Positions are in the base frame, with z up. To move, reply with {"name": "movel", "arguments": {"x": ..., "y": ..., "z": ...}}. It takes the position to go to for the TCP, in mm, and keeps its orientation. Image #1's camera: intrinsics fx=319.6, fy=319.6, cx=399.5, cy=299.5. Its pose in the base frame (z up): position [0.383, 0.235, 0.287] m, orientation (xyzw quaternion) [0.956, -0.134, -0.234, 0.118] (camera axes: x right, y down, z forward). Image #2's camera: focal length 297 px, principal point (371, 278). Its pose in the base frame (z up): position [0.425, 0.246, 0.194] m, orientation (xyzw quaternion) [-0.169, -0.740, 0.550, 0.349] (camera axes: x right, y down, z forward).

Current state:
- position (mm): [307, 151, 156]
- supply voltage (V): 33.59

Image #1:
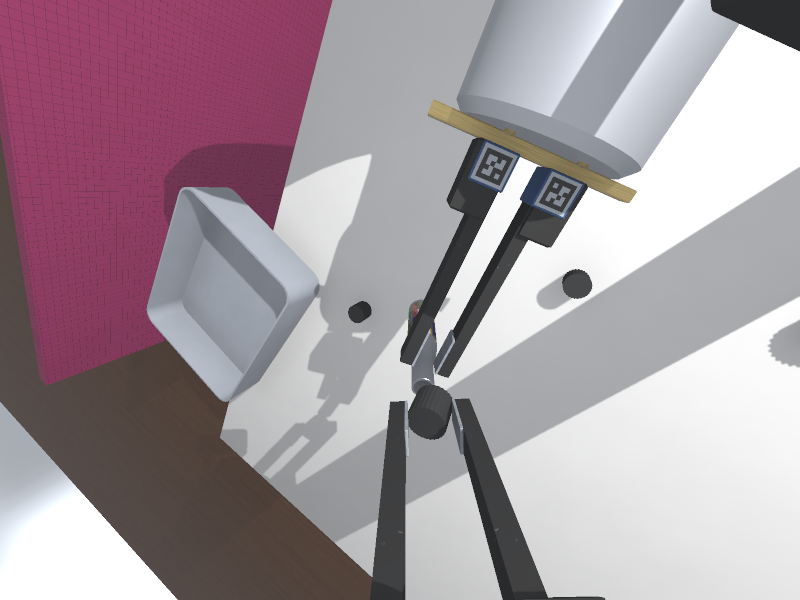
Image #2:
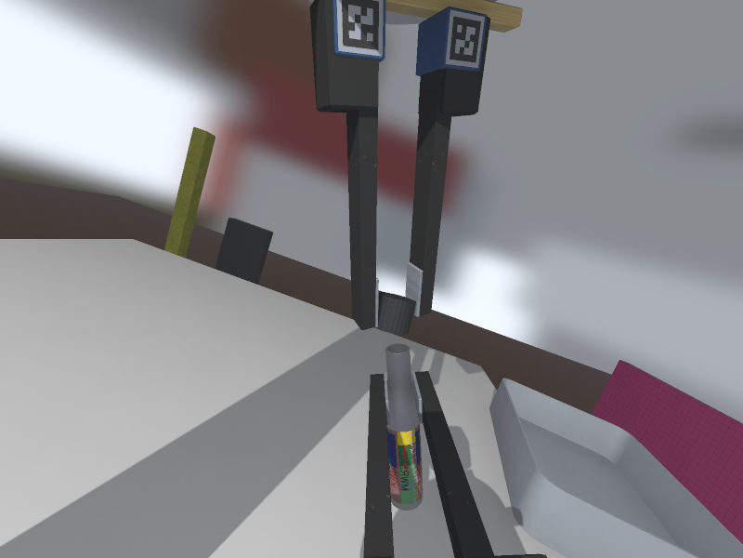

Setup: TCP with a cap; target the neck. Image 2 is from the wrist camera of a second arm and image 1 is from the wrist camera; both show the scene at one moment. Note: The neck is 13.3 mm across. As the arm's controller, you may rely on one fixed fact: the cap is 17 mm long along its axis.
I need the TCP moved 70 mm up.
{"name": "movel", "arguments": {"x": 307, "y": 151, "z": 226}}
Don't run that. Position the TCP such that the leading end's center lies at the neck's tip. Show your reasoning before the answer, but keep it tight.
Now at [307, 151, 156]
Move by [-11, 2, -11]
x: 307 - 11 = 296
y: 151 + 2 = 153
z: 156 - 11 = 145
So: {"name": "movel", "arguments": {"x": 296, "y": 153, "z": 145}}
